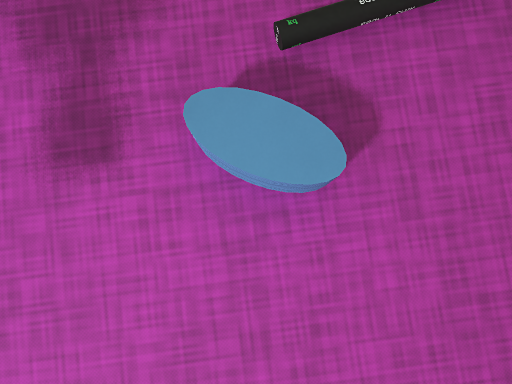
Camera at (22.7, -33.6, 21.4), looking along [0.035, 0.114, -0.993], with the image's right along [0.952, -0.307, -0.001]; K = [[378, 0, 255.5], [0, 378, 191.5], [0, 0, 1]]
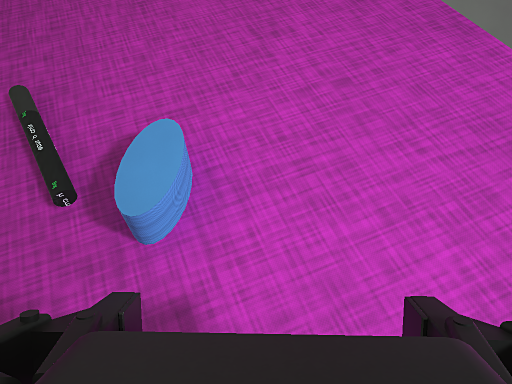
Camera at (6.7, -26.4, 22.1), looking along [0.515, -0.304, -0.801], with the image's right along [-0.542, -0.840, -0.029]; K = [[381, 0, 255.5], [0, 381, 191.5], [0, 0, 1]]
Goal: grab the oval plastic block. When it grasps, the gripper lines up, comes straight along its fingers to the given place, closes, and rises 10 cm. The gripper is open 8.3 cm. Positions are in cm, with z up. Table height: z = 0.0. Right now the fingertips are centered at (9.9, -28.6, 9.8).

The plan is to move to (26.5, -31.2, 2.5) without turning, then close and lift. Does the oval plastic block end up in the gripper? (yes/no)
yes

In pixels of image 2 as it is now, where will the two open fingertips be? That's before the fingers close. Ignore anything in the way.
(114, 142) and (229, 142)
